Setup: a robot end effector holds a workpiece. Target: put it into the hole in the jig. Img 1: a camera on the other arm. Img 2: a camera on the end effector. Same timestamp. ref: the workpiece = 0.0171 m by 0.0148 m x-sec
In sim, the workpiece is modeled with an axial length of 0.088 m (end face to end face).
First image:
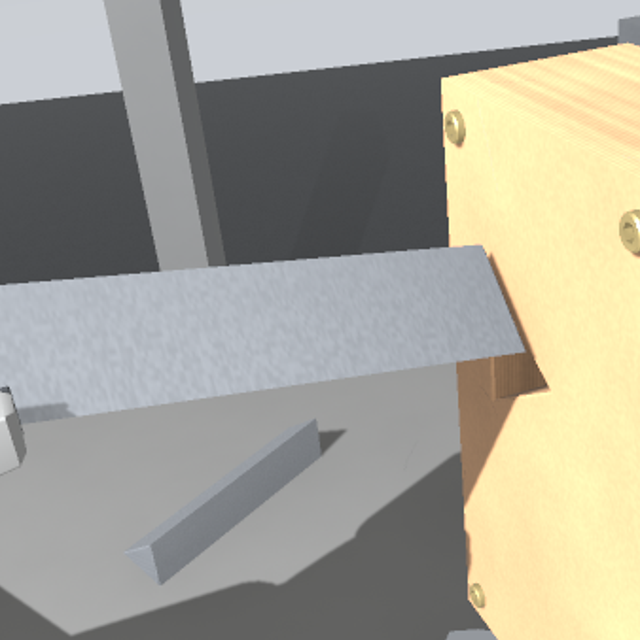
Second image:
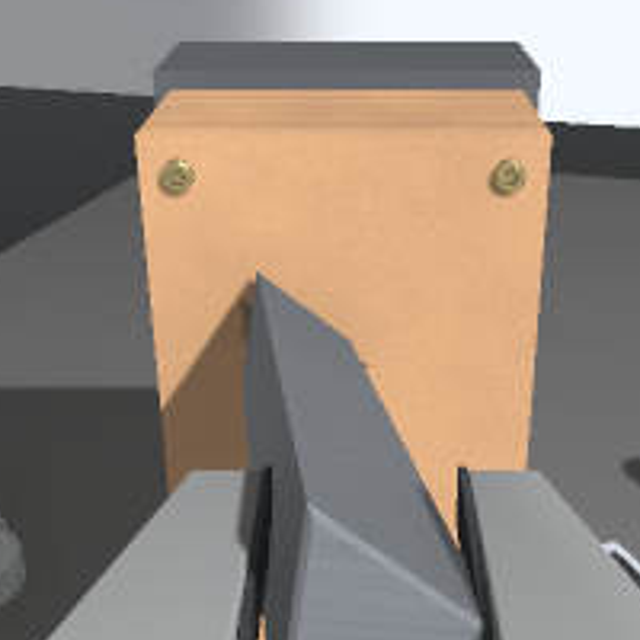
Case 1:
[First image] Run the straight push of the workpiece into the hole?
Not yet. Swing the workpiece's back end 6° toward the bottom of the picture and 12° further from the camera, pivoting on its tip. Turn it 9° anticlockwise, as seen from its back end. Shift the workpiece 6.3 mm toward the bottom of the picture and 3.4 mm further from the camera. Then slide it straight in.
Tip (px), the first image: x=489, y=314
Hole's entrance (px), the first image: x=509, y=355
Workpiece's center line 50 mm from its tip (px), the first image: x=143, y=357
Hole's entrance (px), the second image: x=286, y=367
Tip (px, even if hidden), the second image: x=283, y=331
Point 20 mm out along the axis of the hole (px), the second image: x=276, y=433
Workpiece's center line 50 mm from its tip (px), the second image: x=313, y=444
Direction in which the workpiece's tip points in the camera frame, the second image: [-0.14, -0.25, 0.96]
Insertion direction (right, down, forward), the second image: [0.00, -0.44, 0.90]
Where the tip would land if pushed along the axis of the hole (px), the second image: x=284, y=324
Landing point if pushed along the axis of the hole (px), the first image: x=507, y=310
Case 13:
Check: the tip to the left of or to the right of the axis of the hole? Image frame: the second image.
Left
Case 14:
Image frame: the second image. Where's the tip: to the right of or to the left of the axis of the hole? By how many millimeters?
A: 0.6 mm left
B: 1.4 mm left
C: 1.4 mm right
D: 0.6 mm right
B
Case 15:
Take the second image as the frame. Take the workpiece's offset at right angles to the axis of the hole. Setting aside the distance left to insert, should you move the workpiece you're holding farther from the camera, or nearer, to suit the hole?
Farther
